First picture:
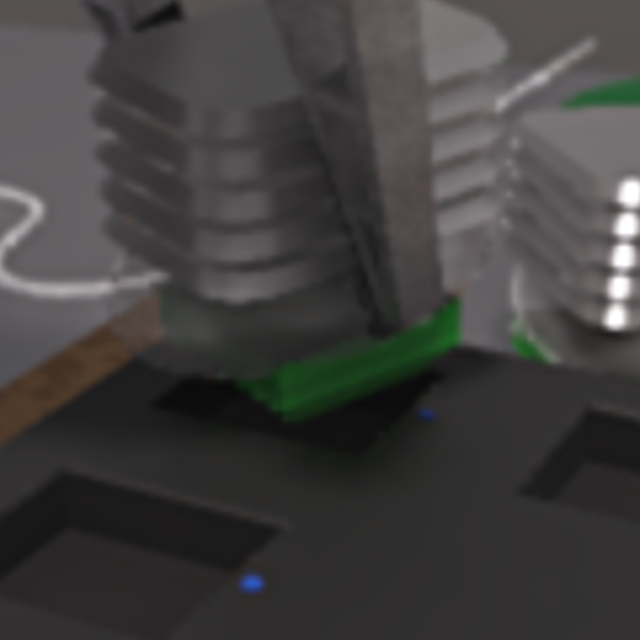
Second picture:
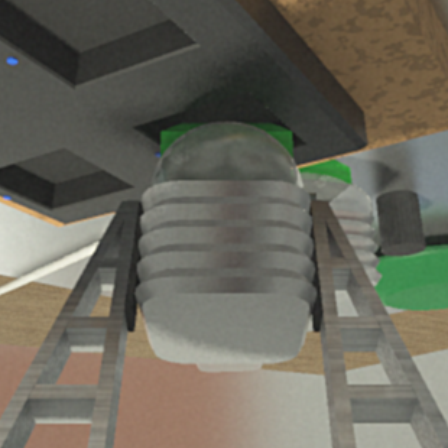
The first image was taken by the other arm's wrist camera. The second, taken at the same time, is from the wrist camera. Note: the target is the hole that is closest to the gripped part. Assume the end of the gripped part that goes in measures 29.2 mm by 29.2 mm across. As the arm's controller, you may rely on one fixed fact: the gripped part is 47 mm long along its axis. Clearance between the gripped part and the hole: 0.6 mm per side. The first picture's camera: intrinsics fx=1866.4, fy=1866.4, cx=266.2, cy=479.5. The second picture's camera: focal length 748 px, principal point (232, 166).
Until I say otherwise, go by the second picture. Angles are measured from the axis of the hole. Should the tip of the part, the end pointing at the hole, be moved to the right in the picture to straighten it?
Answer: No
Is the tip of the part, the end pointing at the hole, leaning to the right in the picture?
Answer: Yes
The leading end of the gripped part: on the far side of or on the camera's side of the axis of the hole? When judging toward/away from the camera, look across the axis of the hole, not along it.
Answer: far side
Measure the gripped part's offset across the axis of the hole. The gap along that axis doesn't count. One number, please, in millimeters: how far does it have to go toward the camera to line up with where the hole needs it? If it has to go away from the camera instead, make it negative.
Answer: +2.0 mm
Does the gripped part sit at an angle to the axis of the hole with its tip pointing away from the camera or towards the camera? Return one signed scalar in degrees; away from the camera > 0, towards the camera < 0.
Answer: 7
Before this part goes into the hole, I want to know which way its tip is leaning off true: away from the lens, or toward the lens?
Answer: Away from the lens
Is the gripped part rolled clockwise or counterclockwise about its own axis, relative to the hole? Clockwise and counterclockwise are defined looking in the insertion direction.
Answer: clockwise
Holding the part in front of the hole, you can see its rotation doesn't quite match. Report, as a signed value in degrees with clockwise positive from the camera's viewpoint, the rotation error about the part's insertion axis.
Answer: +29 degrees
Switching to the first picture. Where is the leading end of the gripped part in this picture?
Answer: (310, 369)
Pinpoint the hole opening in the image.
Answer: (302, 388)
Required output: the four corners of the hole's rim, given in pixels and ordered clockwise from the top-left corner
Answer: (151, 405), (253, 331), (445, 372), (358, 454)
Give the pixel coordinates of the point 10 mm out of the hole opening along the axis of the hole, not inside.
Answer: (305, 320)
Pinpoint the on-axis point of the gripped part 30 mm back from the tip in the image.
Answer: (301, 165)
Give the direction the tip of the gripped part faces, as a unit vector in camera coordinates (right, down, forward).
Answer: [0.05, 0.84, 0.53]
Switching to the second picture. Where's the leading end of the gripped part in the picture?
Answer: (227, 147)
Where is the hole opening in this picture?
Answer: (222, 136)
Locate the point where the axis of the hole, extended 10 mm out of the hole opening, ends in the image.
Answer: (223, 173)
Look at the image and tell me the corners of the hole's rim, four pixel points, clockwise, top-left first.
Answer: (134, 127), (248, 92), (304, 144), (201, 171)
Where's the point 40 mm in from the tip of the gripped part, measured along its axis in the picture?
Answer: (226, 302)
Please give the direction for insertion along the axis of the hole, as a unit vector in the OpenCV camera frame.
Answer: [-0.03, -0.91, 0.41]
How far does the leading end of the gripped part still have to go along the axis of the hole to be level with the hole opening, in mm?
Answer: 2.1 mm
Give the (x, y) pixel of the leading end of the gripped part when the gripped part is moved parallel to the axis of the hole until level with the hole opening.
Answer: (226, 139)
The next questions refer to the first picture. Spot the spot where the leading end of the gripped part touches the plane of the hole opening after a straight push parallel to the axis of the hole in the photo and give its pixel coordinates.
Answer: (309, 382)
